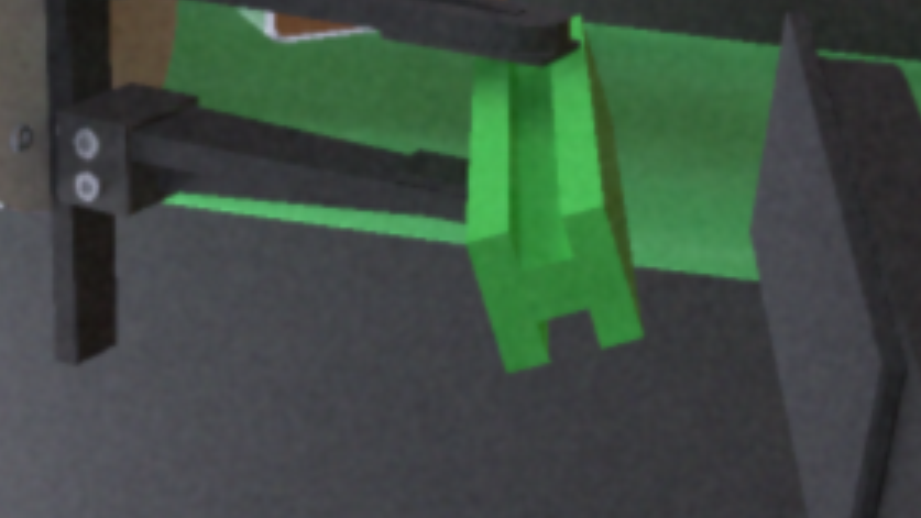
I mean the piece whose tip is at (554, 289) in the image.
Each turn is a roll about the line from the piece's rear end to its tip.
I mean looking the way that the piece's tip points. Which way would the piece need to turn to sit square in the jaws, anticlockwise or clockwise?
anticlockwise
